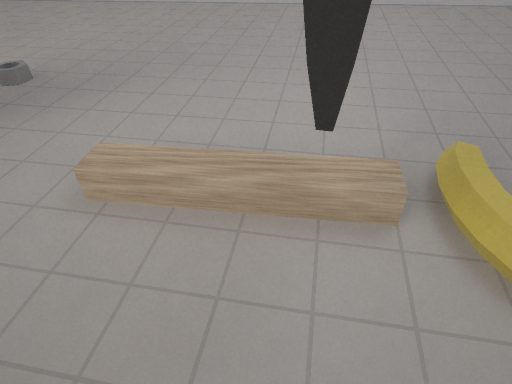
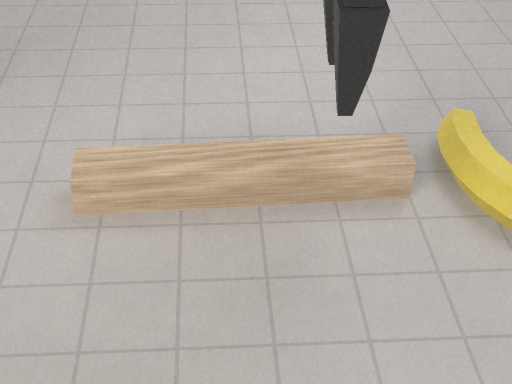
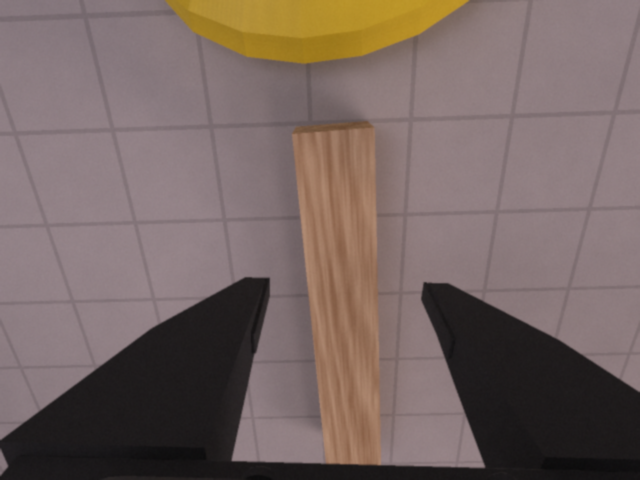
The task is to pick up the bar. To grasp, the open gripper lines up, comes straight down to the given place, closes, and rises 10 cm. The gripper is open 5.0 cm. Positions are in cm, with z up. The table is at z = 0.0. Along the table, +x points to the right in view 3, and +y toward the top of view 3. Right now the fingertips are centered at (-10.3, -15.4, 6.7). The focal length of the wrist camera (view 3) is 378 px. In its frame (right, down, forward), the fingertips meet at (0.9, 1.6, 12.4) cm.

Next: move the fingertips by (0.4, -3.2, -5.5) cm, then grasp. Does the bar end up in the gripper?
Yes.

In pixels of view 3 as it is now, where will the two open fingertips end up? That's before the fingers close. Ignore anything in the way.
(295, 286) and (395, 289)
